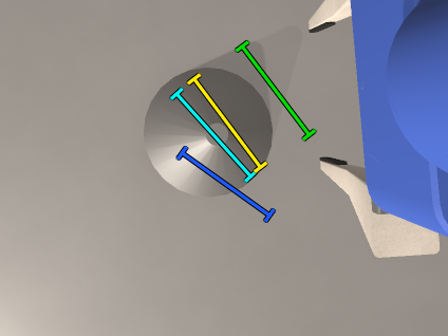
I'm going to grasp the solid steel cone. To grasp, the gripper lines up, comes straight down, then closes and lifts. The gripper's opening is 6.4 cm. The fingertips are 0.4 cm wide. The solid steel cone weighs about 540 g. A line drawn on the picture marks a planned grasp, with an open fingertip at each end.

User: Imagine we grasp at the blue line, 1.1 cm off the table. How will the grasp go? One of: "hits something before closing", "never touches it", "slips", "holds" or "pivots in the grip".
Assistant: hits something before closing
